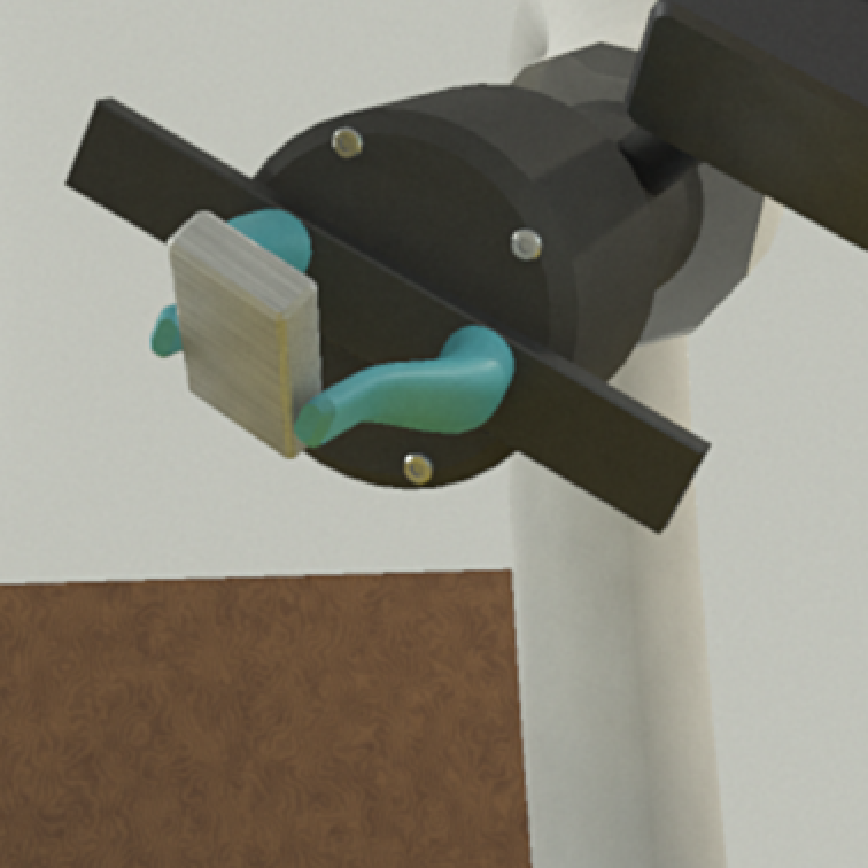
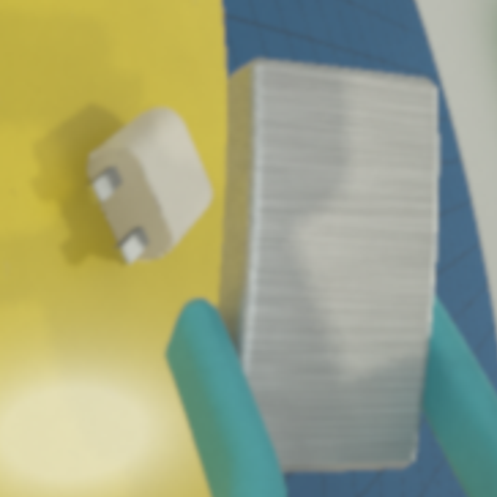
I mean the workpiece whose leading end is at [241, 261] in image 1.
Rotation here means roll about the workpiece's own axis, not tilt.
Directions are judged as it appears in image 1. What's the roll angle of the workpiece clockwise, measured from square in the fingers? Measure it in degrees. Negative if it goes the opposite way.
6
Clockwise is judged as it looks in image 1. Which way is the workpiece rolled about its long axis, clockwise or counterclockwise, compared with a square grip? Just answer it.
Clockwise
